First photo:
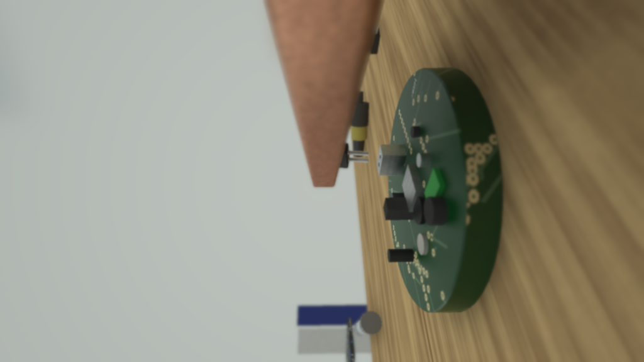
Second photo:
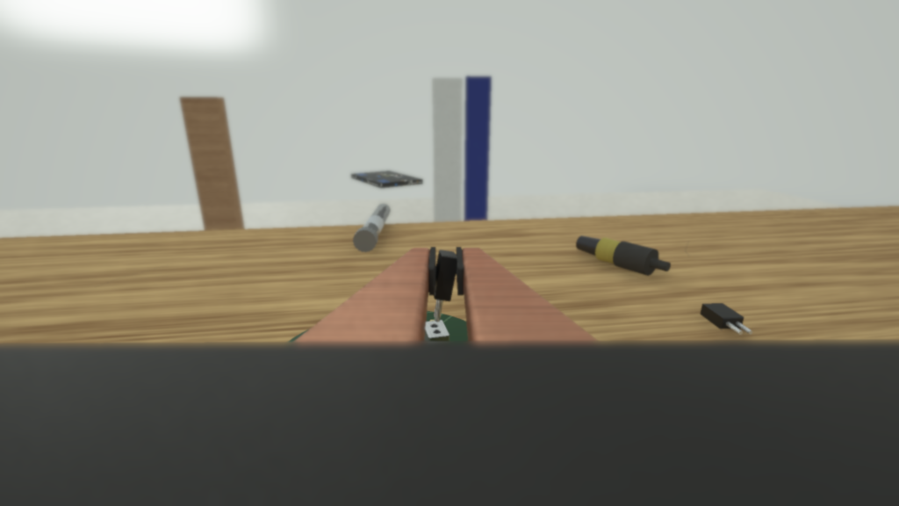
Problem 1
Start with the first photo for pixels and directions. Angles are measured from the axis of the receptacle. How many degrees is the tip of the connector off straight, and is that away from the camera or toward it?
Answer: 12°, toward the camera
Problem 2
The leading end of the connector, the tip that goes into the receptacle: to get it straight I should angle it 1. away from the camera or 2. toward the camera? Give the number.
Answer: 1
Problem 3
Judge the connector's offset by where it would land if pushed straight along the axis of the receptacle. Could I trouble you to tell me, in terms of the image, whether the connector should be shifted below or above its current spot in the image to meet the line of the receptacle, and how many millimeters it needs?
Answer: Below, 1.1 mm
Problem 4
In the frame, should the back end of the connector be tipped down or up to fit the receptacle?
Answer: down
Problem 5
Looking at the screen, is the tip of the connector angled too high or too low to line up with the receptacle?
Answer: Too low
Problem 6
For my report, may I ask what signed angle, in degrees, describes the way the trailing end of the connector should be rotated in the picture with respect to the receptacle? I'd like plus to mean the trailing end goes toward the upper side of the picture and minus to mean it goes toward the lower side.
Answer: -5°
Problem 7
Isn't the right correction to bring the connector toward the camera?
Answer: No
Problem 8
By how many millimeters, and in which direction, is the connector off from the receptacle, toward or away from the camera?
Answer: 1.2 mm toward the camera
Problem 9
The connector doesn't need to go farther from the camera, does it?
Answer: Yes, it does.
